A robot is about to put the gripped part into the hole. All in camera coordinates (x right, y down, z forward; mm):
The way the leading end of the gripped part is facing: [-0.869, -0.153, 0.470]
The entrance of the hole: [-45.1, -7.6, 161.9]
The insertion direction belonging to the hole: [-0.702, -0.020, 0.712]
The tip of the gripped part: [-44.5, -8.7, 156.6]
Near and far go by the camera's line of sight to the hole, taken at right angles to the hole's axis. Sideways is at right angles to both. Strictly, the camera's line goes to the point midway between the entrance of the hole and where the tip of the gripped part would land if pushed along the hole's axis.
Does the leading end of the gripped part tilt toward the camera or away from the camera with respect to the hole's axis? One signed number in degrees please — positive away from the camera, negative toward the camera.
-16

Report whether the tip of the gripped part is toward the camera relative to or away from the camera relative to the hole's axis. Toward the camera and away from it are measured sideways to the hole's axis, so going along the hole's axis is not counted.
toward

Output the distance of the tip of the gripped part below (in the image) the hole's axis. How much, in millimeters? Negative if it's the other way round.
-1.5

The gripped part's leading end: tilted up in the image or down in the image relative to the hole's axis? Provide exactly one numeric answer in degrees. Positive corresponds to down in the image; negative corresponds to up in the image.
-9
